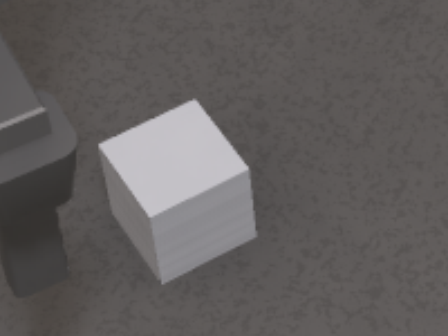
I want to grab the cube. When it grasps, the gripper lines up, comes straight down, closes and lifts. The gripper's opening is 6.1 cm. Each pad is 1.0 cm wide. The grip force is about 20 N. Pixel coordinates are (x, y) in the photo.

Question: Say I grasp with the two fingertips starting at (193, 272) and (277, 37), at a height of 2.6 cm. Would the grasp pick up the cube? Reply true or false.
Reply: false
